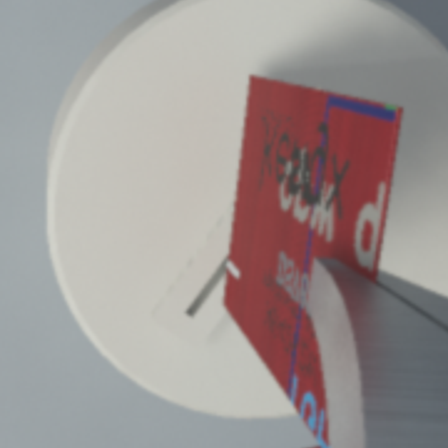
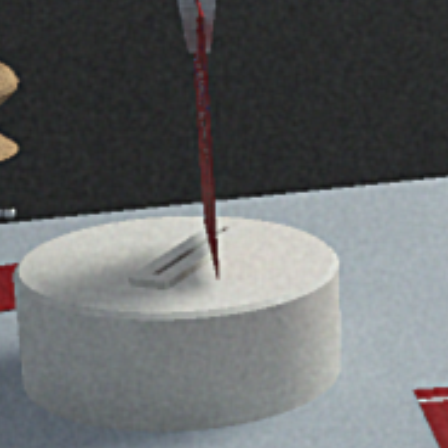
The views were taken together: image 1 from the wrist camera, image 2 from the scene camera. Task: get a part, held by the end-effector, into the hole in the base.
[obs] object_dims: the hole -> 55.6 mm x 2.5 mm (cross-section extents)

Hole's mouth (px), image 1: (257, 222)
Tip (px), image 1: (237, 192)
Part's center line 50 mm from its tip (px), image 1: (298, 241)
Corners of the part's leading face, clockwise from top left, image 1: (248, 80), (252, 81), (226, 299), (222, 298)
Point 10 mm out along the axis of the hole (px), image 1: (266, 234)
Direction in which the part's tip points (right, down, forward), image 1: [-0.10, -0.21, 0.97]
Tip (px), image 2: (211, 250)
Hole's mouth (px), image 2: (192, 249)
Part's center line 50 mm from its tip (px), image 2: (202, 107)
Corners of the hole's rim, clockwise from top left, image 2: (152, 273), (222, 227), (229, 227), (158, 274)
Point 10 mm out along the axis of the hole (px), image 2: (190, 221)
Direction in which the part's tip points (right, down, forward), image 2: [-0.01, 0.91, 0.41]
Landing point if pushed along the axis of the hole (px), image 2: (211, 255)
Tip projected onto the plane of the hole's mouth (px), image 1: (235, 191)
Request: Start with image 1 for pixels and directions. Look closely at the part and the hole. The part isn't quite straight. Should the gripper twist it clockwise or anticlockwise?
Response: clockwise
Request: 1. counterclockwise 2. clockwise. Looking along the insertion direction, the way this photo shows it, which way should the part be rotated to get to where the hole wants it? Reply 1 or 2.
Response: 2
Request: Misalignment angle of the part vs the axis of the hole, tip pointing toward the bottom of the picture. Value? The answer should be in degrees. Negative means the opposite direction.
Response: 3.0
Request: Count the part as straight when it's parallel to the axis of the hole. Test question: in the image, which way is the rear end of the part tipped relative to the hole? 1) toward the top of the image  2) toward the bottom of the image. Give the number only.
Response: 1
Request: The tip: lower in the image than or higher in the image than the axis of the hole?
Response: Higher
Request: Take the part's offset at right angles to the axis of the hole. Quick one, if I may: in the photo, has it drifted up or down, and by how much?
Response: Up, 7.7 mm
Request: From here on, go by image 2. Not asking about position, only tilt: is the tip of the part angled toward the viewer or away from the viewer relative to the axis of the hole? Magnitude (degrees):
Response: Away, 3.1°
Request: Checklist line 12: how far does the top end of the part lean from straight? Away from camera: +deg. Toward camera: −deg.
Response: -3.1°
